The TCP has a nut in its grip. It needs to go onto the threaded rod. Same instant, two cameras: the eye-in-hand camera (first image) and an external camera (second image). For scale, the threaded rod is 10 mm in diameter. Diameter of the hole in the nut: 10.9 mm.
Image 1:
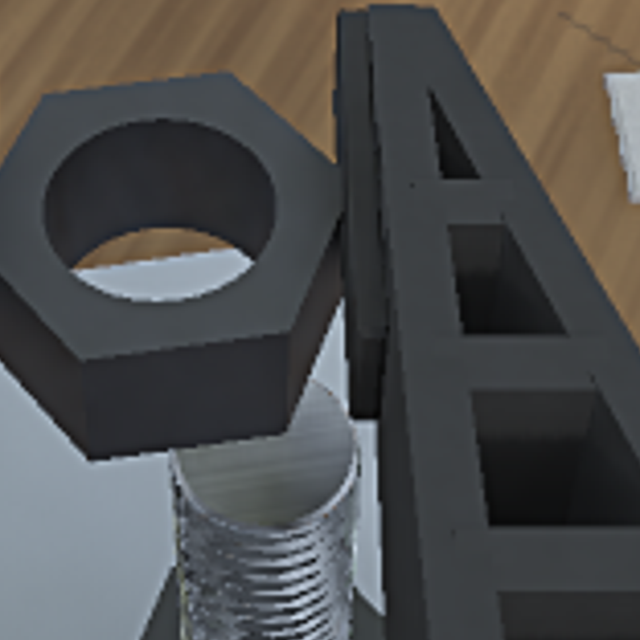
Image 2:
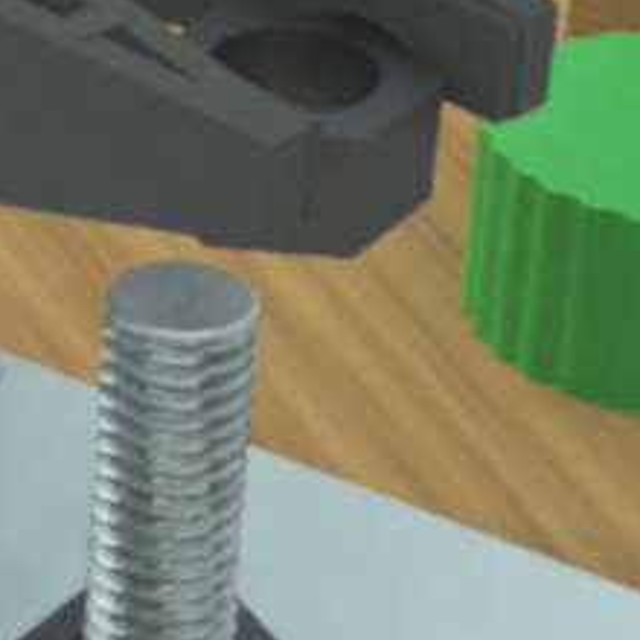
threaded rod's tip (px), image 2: (181, 295)
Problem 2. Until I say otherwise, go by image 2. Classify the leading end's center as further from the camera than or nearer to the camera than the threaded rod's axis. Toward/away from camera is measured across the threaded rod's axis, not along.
further
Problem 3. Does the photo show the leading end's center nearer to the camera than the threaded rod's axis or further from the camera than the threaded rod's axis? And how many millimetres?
further, 1.8 mm
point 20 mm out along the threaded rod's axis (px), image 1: (265, 205)
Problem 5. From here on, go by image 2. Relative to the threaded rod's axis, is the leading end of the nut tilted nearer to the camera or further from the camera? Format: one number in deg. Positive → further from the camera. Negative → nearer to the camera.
+1.6
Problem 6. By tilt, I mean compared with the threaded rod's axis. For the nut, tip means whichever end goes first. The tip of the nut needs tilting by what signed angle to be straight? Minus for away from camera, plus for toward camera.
+1.6°
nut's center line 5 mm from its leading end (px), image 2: (288, 120)
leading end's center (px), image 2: (281, 190)
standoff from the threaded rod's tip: 7.0 mm
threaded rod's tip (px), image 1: (265, 445)
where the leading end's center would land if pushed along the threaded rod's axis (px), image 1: (169, 390)
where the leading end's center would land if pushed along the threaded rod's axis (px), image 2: (273, 288)
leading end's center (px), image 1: (164, 314)
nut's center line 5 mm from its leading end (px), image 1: (161, 252)
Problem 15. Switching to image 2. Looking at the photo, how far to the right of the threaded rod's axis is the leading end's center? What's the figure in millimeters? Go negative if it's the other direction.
+5.7
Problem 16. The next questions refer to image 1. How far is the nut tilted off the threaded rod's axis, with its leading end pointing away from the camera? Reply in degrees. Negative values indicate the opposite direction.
-1.6
